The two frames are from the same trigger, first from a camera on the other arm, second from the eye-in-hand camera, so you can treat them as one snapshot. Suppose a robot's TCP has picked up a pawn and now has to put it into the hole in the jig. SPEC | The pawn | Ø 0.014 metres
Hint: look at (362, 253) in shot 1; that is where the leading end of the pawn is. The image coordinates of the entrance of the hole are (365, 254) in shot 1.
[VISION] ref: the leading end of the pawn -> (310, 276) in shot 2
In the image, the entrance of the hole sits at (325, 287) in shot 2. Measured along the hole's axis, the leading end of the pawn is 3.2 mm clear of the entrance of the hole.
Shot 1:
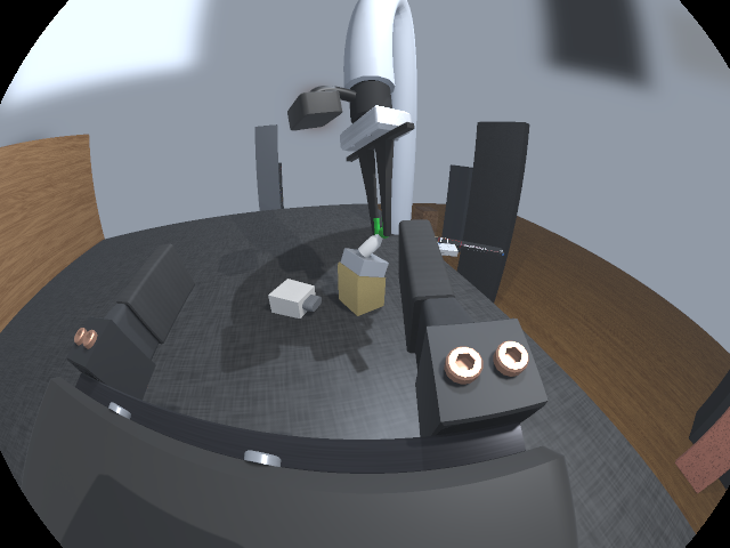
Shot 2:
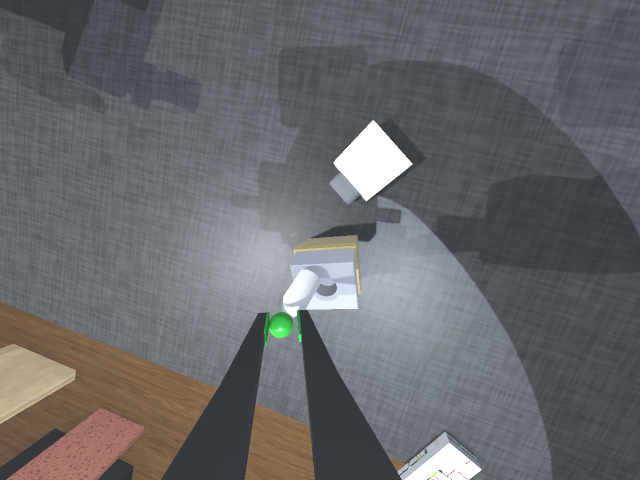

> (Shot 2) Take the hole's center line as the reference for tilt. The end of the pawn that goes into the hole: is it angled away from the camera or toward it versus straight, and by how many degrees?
Toward the camera, 24.5°

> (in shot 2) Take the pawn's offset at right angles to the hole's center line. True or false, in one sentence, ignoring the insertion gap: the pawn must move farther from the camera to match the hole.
True, it must move farther from the camera.

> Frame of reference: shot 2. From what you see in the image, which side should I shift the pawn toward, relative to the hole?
The right

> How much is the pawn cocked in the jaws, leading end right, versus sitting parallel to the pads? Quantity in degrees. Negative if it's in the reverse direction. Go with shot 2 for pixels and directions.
32.8

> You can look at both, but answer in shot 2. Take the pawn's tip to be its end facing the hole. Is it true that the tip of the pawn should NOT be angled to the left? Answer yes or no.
no

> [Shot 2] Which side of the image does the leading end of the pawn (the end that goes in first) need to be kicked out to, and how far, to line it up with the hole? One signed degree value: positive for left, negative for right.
15.2°
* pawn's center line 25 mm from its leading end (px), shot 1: (379, 237)
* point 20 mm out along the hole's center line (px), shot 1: (371, 237)
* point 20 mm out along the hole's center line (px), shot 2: (321, 310)
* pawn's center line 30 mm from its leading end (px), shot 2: (283, 321)
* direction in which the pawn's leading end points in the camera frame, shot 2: [0.45, -0.68, 0.58]
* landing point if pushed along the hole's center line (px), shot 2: (311, 273)
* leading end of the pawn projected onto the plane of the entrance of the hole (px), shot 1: (361, 256)

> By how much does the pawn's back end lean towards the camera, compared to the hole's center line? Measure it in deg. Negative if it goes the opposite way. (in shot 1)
6.7

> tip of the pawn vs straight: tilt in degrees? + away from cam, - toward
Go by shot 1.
+6.7°
